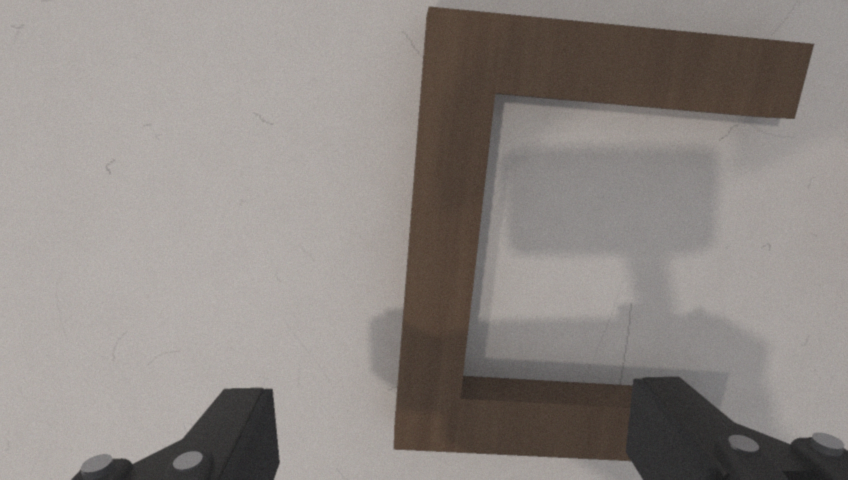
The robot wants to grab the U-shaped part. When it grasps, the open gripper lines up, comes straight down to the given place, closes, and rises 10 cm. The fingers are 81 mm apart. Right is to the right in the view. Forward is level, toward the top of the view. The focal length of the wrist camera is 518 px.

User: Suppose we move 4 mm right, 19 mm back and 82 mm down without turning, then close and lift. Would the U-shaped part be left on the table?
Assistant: No.
